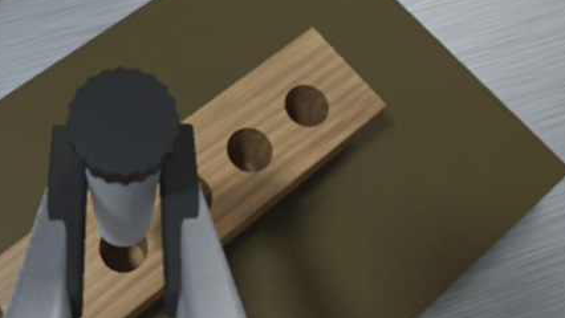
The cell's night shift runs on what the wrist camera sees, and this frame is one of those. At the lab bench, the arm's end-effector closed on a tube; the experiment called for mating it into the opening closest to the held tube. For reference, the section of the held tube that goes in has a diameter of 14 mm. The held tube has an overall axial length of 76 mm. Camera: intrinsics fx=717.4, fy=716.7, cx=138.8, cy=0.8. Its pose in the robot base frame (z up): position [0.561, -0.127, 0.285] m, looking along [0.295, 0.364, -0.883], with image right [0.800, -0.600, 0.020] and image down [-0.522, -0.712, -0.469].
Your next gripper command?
It's lined up and straight, so guide it straight in.
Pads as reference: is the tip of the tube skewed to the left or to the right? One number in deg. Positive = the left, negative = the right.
0
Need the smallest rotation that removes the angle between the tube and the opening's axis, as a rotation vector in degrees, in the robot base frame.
[0, 0, 0]
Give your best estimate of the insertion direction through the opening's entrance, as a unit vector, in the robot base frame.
[0.00, 0.00, -1.00]
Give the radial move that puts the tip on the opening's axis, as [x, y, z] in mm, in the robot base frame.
[0.0, 0.0, 0.0]
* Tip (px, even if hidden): [123, 217]
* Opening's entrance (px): [123, 247]
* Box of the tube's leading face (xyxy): [98, 192, 148, 244]
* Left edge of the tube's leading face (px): [98, 217]
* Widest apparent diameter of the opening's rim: 51 px
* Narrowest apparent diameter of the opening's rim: 49 px
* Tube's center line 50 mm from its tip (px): [123, 163]
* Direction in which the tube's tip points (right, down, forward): [-0.02, 0.47, 0.88]
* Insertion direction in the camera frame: [-0.02, 0.47, 0.88]
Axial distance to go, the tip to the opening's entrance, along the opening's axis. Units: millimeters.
Can't tell exactly from nearly end-on: probably 31 to 55 mm. A look from the side would help.
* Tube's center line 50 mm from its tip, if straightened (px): [123, 163]
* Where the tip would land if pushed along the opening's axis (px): [123, 247]
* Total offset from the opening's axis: 0.1 mm
